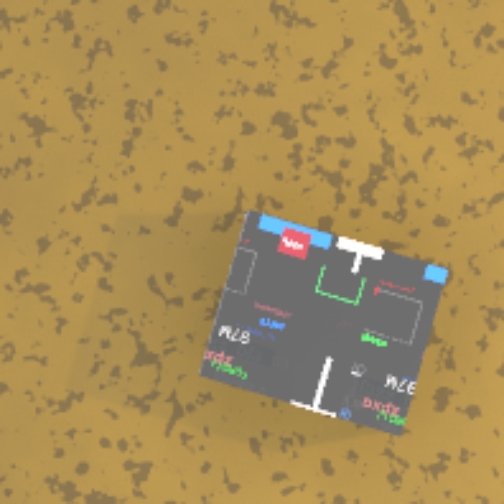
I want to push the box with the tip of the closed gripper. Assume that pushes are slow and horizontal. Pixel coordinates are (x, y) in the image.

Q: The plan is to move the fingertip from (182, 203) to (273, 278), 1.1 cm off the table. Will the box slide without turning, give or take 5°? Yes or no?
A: Yes
